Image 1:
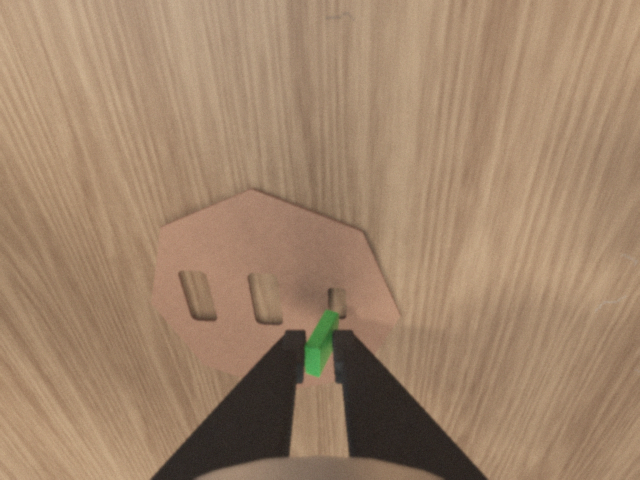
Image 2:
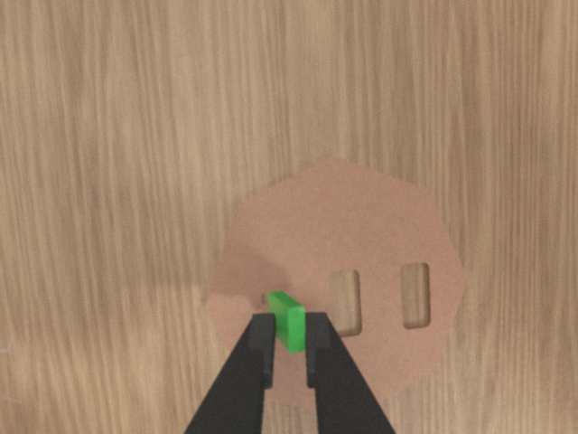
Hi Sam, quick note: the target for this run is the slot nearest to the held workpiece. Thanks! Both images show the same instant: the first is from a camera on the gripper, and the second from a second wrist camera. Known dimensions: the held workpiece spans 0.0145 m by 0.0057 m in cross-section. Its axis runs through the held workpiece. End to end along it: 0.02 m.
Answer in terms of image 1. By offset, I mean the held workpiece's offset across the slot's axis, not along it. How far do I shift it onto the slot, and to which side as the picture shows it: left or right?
1 mm to the right
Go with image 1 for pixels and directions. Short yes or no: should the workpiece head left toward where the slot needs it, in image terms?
No
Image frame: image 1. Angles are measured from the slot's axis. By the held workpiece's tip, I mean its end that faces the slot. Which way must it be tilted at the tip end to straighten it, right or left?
left
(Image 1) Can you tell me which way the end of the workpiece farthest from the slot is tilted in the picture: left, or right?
Left
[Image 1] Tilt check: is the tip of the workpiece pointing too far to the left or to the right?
right
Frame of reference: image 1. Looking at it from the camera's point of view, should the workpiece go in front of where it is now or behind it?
front
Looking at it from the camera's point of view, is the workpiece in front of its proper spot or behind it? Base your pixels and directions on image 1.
behind
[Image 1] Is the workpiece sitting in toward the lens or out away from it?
out
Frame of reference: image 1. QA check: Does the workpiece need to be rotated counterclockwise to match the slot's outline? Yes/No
Yes
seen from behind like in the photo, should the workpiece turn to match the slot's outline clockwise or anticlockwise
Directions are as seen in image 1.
anticlockwise
